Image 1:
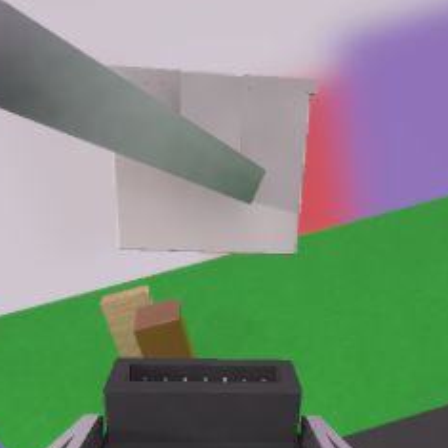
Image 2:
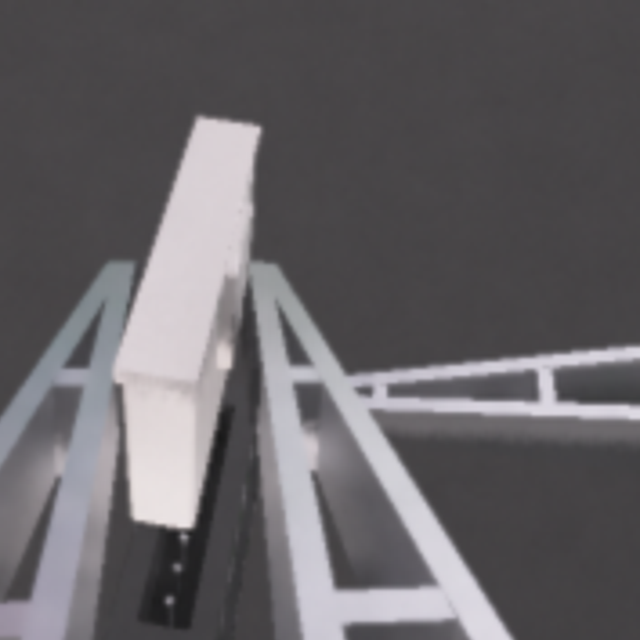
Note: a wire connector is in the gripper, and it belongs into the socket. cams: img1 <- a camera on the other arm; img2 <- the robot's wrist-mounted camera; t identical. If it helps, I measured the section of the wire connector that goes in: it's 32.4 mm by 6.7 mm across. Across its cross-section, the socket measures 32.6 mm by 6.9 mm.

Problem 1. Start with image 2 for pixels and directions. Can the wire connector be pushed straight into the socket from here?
Yes. It's lined up and straight, so guide it straight in.
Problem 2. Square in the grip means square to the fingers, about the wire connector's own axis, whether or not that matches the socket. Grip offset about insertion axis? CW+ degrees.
+11°
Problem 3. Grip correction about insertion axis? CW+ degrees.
-11°
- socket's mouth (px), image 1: [205, 373]
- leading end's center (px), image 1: [208, 248]
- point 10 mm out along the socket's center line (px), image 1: [206, 330]
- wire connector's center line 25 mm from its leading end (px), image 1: [211, 100]
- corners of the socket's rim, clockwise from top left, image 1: [129, 364], [279, 366], [283, 382], [123, 380]
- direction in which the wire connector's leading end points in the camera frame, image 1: [-0.05, 0.92, 0.40]
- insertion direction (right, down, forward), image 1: [-0.06, 0.92, 0.40]
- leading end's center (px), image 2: [194, 393]
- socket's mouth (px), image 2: [190, 502]
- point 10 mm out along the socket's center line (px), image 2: [191, 465]
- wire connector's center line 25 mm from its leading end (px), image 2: [197, 255]
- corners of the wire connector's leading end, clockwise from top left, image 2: [195, 285], [244, 293], [192, 531], [130, 520]
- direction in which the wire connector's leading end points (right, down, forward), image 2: [-0.08, 0.76, 0.65]
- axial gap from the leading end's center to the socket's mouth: 27 mm
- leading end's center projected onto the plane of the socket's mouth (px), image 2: [191, 501]
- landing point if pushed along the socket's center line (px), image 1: [205, 373]
